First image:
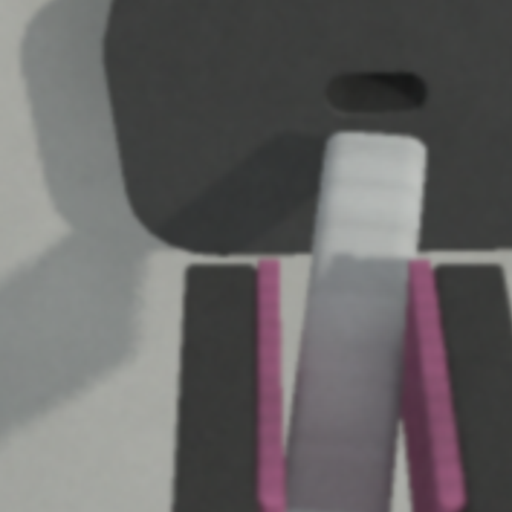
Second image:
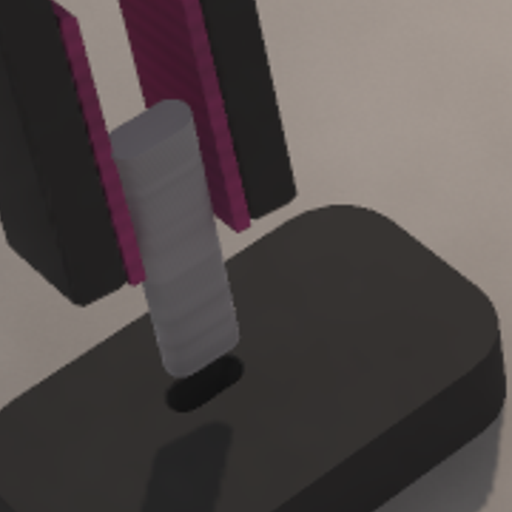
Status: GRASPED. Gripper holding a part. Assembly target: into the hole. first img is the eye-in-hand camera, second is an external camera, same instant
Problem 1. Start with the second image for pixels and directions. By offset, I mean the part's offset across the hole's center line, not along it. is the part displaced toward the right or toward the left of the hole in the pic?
toward the right

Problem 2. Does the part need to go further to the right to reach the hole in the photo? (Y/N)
N

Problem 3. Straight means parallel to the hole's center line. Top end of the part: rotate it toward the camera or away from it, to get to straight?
Away

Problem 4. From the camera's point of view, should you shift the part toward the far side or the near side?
The far side

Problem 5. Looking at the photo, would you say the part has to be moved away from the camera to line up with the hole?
Yes

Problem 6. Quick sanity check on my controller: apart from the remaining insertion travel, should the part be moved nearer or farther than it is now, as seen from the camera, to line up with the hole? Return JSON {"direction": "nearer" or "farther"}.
{"direction": "farther"}

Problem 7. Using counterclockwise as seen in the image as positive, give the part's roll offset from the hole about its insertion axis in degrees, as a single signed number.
-4.5

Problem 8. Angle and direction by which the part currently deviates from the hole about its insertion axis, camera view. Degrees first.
4.5° clockwise

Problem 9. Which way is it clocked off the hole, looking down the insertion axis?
Clockwise
